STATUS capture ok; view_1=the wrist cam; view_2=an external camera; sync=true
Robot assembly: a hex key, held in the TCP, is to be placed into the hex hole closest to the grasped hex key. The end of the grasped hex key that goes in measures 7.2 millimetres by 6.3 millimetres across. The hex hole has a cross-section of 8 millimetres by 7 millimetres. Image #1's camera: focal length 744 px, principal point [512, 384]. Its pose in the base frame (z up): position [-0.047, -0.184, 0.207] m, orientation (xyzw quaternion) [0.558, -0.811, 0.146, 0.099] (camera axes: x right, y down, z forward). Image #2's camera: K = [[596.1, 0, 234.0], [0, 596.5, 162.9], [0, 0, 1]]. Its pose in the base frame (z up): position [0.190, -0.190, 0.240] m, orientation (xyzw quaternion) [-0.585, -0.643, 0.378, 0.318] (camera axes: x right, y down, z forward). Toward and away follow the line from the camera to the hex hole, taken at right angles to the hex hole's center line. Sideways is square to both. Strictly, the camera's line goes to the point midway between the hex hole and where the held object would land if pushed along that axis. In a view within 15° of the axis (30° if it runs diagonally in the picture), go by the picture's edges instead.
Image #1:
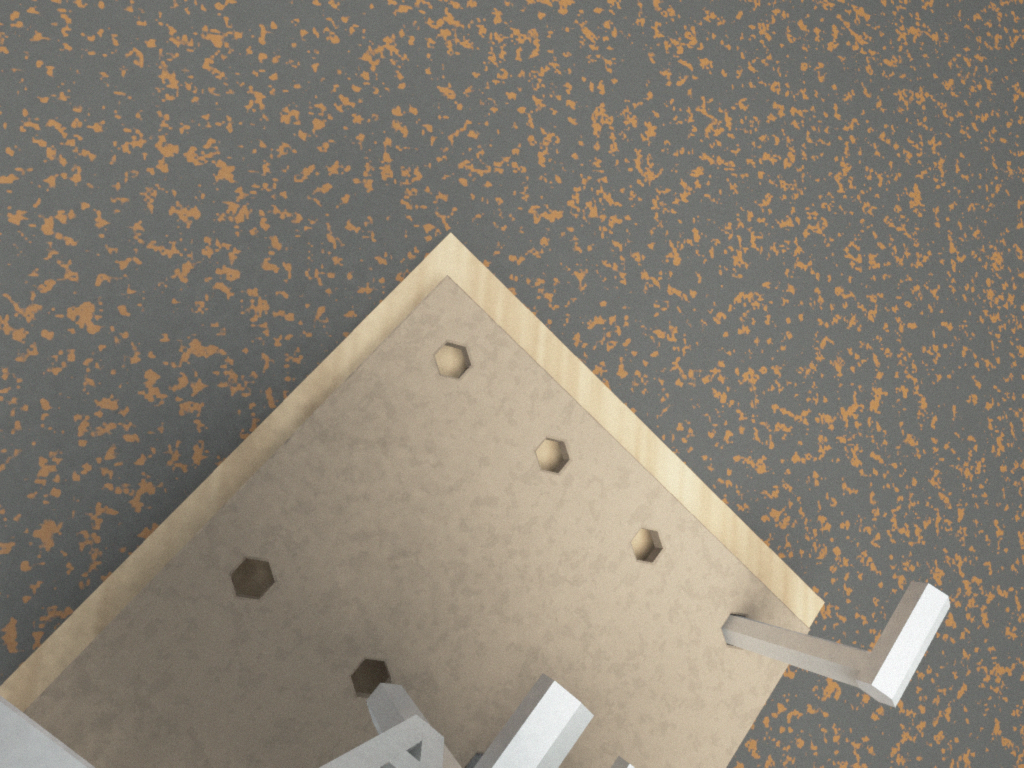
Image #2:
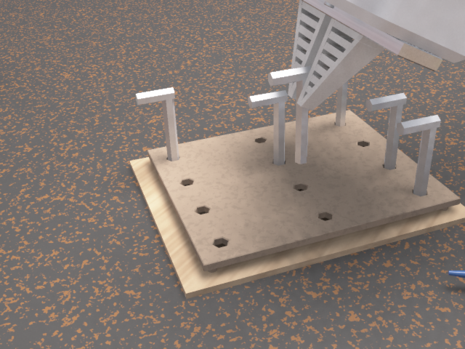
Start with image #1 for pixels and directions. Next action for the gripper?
It's lined up and straight, so slide it straight in.
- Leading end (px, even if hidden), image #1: [386, 702]
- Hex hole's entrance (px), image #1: [371, 679]
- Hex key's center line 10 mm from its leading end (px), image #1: [397, 720]
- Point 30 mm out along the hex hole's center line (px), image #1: [400, 728]
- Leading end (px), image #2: [301, 161]
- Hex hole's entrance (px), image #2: [300, 186]
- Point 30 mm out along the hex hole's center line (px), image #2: [301, 139]
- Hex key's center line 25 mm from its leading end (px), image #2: [302, 120]
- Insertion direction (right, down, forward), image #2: [0.03, 0.86, 0.51]
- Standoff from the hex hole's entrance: 16 mm
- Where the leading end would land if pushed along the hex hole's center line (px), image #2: [300, 186]
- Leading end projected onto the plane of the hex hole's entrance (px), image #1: [372, 678]
